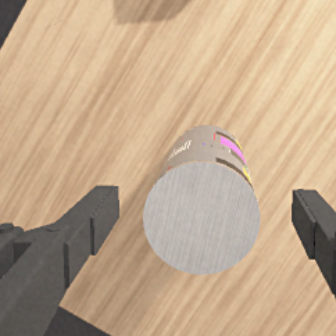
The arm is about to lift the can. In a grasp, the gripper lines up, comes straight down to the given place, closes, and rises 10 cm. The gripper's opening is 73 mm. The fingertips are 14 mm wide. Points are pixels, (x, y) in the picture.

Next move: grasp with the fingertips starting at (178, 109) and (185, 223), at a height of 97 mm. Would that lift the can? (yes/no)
no
